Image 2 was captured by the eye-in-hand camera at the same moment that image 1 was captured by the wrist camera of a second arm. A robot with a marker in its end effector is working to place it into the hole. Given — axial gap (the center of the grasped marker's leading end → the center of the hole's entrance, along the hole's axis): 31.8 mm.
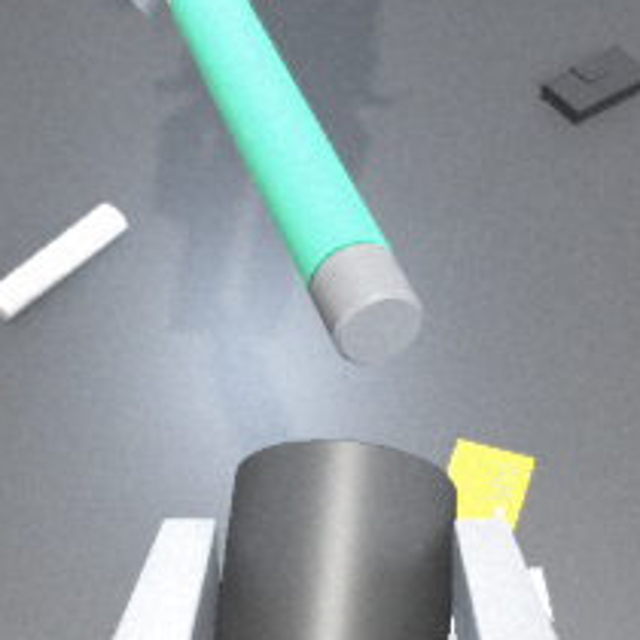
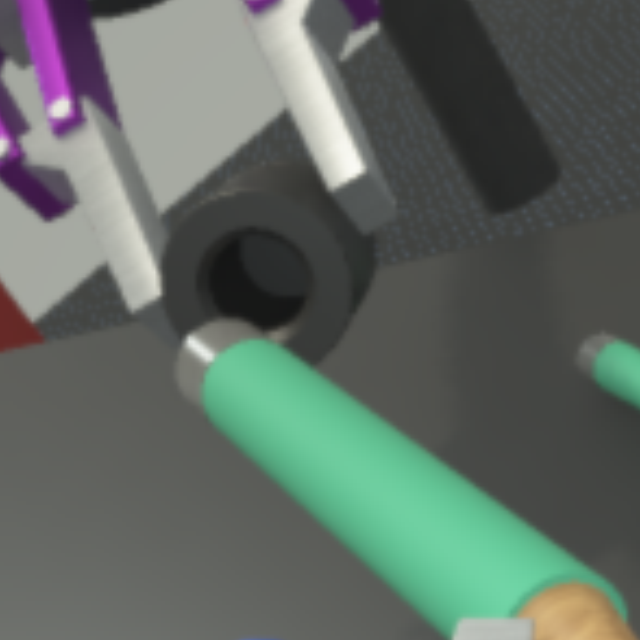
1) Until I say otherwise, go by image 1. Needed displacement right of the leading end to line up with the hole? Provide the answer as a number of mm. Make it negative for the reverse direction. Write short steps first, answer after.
Leading end at (380, 331), hole at (346, 485)
Gap along the axis ≈ 31.8 mm
Pushed straight in, it lands at (365, 500)
Its miss has a component of 20.2 px right
Scale that way ≈ 6.19 px/mm
Offset = 20.2 / 6.19 = 3.3 mm
=> -3.3

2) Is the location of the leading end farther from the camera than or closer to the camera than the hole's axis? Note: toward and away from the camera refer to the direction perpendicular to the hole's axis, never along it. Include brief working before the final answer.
Image 1: leading end at (380, 331), hole at (346, 485)
Image 2: leading end at (224, 366), hole at (256, 287)
Let g be the gap along the axis, d the offset away from image 1's camera, and s the offset to the right in image 1
s ≈ 3.3 mm
In image 1 it looks 27.3 mm out along the axis: 0.92 g - 0.38 d = 27.3
In image 2 it looks 4.6 mm across the axis (right is positive): 0.96 d - 0.27 s = 4.6
Solving: g = 32.0 mm, d = 5.7 mm
=> Farther

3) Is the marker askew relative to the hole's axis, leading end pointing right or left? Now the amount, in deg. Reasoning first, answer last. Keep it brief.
Leading end at (380, 331)
50 mm back along its center line: (293, 167)
If it were straight, that would be at (401, 102)
The difference has a component of 103.3 px left
At about 5.14 px/mm, that's 103.3 / 5.14 = 20.1 mm
Its back end leans asin(20.1 / 50) = 24° that way, so its leading end points right
=> Right, 24°

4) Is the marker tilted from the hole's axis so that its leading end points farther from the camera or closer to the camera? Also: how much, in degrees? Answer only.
Closer, 18°

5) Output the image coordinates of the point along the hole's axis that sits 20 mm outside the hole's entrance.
(357, 374)

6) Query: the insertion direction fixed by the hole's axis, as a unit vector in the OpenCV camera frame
[-0.09, 0.92, -0.38]

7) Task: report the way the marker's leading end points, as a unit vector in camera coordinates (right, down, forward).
[0.32, 0.73, -0.60]

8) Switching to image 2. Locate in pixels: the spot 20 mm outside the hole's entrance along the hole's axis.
(234, 312)

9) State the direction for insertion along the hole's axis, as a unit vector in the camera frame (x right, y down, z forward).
[-0.01, -0.35, 0.94]

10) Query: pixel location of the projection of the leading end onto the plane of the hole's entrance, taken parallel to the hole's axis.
(259, 322)
